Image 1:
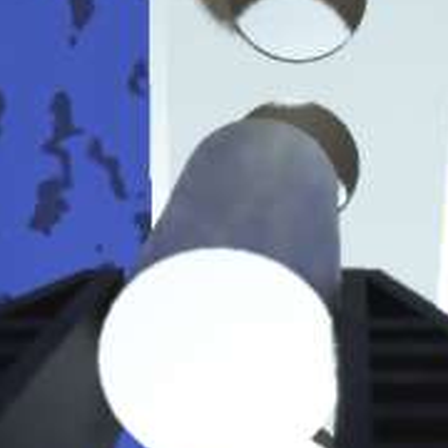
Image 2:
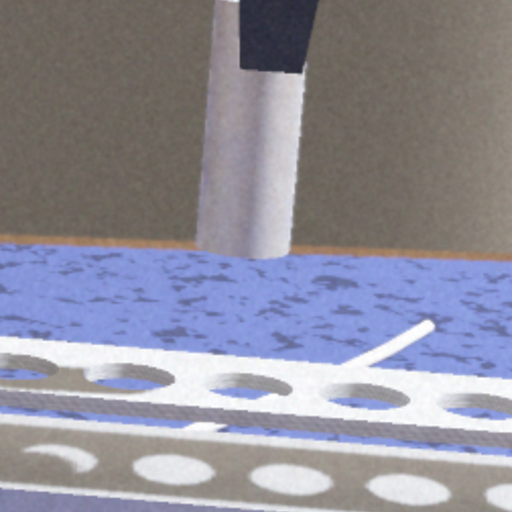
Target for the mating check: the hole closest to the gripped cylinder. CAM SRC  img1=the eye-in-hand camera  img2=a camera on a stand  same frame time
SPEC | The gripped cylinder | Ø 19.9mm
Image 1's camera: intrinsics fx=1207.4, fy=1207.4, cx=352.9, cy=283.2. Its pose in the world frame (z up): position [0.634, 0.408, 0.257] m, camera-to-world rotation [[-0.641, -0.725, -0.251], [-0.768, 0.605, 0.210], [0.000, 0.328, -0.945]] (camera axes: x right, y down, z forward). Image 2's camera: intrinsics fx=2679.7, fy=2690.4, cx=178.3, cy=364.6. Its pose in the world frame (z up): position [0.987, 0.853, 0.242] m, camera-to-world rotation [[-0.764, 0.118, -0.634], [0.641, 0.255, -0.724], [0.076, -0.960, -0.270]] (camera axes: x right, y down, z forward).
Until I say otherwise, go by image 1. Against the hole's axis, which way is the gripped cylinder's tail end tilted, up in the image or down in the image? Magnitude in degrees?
0.0°
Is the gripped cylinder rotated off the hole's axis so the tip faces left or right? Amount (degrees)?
Left, 0.7°
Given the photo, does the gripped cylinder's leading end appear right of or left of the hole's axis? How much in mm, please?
Left, 2 mm
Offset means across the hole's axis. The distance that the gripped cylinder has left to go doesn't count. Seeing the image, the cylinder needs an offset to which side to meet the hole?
The right
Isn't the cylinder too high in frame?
Yes
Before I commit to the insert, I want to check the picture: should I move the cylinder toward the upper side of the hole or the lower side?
Move it toward the lower side in the picture.
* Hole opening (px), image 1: (291, 166)
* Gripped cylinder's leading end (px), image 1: (259, 197)
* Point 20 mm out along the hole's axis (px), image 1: (284, 201)
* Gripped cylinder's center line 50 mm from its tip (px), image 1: (223, 350)
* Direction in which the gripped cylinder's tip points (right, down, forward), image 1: [-0.01, -0.33, 0.94]
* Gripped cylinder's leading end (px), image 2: (242, 247)
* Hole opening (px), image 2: (246, 386)
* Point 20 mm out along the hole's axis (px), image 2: (254, 296)
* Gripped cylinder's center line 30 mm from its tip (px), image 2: (254, 108)
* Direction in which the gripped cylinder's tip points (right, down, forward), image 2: [-0.08, 0.96, 0.26]
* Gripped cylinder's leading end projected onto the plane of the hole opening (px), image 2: (230, 387)
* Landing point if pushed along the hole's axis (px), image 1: (275, 142)
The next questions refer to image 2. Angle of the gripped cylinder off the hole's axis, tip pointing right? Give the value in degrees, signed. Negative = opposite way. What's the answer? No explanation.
0.0
